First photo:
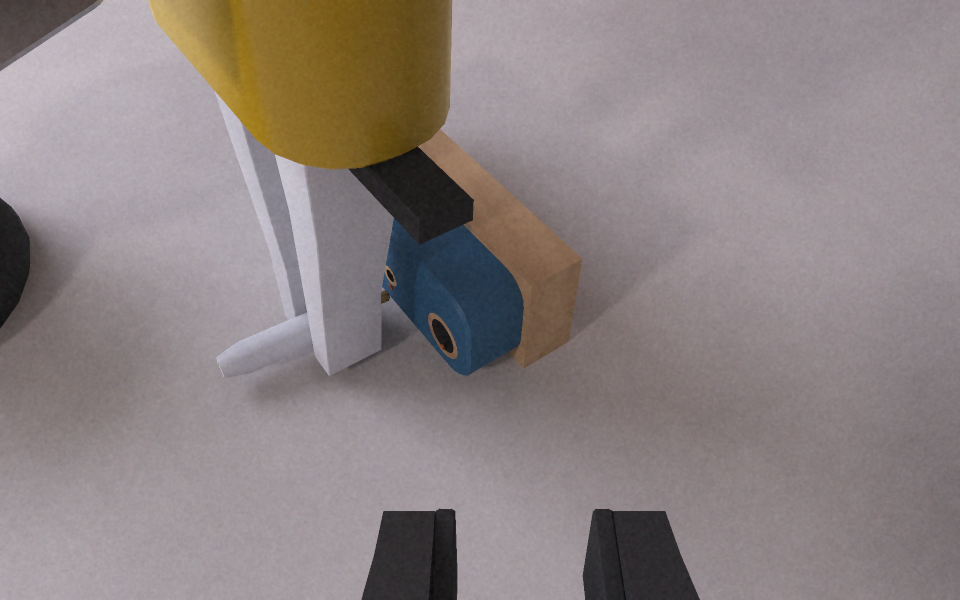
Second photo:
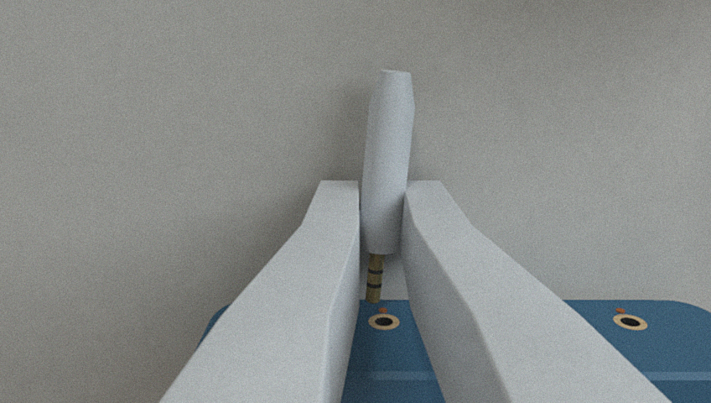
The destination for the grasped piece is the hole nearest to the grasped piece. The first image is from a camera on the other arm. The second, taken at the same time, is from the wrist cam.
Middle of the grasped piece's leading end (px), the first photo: (388, 294)
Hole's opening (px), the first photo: (390, 275)
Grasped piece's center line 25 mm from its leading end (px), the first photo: (311, 328)
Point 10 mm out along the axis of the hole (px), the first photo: (361, 290)
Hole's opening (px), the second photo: (383, 321)
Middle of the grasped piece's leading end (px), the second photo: (372, 301)
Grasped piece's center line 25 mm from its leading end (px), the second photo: (382, 199)
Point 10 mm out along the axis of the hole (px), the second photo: (384, 281)
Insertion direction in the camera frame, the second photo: [0.00, 0.95, 0.30]
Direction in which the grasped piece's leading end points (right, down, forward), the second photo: [-0.08, 0.95, 0.29]
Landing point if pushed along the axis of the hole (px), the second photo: (372, 311)
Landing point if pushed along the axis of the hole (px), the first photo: (395, 290)

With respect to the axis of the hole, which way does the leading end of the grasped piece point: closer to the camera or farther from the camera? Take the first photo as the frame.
Closer

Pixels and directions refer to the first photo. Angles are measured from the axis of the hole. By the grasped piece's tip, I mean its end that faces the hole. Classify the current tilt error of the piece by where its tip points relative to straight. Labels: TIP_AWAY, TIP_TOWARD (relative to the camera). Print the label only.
TIP_TOWARD

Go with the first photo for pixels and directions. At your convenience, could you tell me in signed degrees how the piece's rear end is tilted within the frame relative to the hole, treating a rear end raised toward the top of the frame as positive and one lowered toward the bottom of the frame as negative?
+3.3°

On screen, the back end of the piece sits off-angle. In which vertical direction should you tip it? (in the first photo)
Down

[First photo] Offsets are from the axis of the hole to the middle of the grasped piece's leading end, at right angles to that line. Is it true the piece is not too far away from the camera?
No

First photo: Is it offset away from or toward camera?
Away
